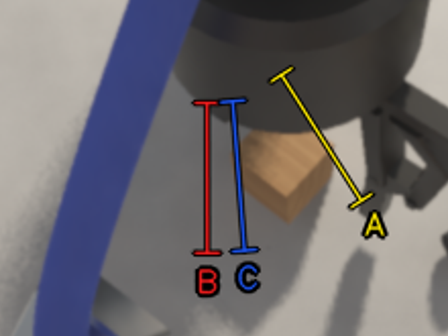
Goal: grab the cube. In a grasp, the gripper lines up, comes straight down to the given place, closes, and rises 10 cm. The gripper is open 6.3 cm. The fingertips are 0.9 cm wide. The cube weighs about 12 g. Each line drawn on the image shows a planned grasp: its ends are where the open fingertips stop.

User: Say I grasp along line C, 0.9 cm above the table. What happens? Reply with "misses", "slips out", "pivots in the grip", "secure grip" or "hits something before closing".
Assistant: slips out
